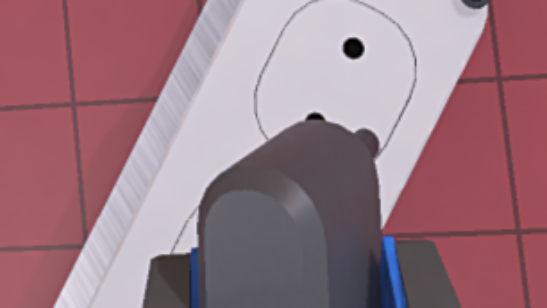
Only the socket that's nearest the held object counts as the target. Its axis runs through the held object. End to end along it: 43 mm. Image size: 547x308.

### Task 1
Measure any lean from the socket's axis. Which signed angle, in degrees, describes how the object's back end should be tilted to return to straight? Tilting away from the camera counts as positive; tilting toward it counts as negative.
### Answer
+4°

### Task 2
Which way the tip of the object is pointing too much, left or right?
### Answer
It points too much to the right.

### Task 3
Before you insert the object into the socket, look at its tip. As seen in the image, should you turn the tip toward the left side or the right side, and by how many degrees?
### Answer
The left side, 17 degrees

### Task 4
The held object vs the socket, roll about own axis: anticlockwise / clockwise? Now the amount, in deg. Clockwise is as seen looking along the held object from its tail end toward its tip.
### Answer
30° anticlockwise

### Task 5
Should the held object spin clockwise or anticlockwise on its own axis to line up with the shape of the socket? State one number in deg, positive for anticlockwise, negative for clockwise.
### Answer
-30
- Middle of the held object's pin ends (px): (370, 210)
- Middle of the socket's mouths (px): (334, 85)
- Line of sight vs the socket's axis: 16°
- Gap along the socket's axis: 63 mm
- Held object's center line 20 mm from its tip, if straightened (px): (376, 282)
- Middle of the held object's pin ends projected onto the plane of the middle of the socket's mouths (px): (360, 83)
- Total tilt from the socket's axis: 18°
